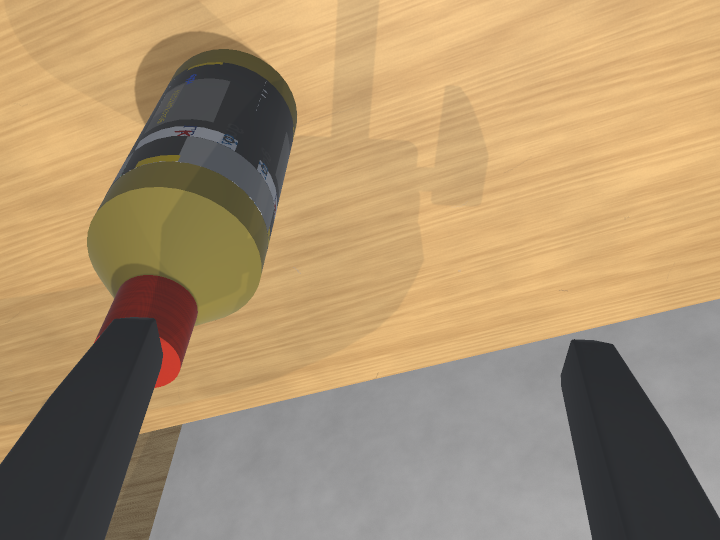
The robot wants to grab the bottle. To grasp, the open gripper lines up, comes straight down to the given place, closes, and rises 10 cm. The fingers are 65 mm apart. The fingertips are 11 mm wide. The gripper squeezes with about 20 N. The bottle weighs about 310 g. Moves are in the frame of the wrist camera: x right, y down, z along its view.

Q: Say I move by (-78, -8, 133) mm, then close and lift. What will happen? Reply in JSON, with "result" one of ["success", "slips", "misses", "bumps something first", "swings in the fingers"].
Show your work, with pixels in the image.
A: Open fingertips: (38, 278) and (226, 288)
Their height above the table: 139 mm
Way in: clear.
The fingers overlap it by 29 mm from their tips.
Width at the pads: 30 mm
Once gripped, the pads press on it about 25° from head-on.
Weight: about 310 g
Center of mass: (202, 187), 7 mm horizontally from the middle of where it's gripped
The pads can hold that.
Answer: {"result": "success"}

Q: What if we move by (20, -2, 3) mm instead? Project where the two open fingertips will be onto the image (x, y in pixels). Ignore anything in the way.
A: (284, 325) and (680, 345)

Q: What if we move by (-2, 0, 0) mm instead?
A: (149, 337) and (554, 358)

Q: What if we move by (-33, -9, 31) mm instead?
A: (41, 277) and (359, 293)

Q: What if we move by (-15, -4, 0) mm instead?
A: (63, 310) and (468, 330)

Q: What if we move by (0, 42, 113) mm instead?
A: (258, 436) and (464, 447)
